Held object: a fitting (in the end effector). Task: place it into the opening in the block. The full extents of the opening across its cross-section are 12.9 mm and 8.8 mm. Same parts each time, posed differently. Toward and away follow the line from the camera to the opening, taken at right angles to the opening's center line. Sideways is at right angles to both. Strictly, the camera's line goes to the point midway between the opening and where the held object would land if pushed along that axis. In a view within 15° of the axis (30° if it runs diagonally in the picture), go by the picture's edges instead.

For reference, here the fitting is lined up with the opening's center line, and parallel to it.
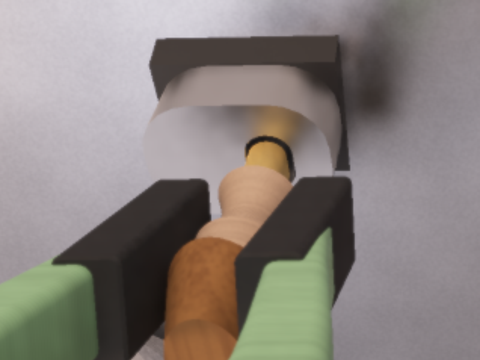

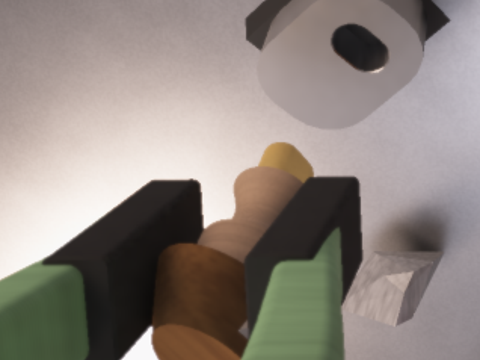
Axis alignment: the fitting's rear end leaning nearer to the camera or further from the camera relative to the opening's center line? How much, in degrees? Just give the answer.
2.3° further
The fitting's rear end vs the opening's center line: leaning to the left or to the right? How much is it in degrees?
4.5° left
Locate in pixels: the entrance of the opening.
(360, 48)
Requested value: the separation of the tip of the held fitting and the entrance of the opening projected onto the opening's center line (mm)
25
